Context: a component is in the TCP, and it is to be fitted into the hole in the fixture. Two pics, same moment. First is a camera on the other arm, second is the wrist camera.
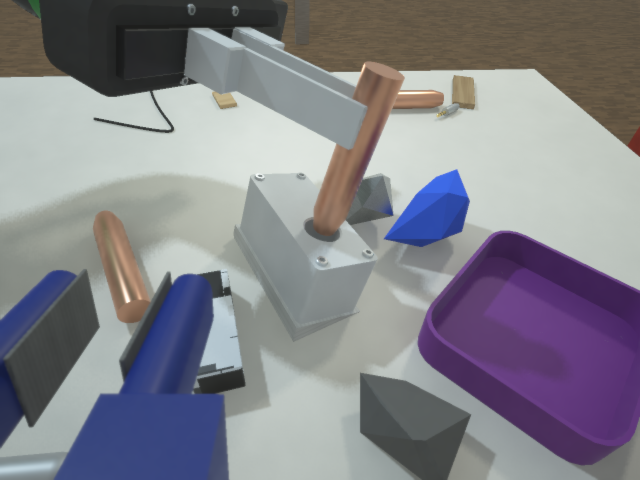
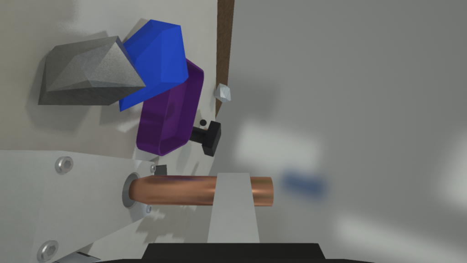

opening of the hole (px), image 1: (322, 228)
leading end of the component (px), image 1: (323, 228)
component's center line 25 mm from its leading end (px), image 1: (337, 194)
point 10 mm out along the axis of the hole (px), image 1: (327, 215)
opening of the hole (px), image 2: (132, 190)
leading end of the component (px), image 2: (133, 189)
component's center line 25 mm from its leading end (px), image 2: (170, 189)
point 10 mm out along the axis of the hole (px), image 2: (147, 190)
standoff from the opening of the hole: 0 mm
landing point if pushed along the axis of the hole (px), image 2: (132, 189)
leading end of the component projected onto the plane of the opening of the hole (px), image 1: (323, 229)
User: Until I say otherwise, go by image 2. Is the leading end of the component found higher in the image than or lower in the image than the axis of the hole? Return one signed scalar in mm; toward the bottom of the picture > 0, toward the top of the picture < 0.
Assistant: 0
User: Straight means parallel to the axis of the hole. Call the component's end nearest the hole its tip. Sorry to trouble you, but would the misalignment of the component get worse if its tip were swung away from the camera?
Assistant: No
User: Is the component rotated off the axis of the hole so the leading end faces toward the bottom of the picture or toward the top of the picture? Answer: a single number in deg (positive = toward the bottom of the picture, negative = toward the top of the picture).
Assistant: 0
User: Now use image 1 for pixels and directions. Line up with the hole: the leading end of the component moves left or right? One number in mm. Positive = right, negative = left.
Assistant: -1
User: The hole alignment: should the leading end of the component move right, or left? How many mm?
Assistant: 1 mm left
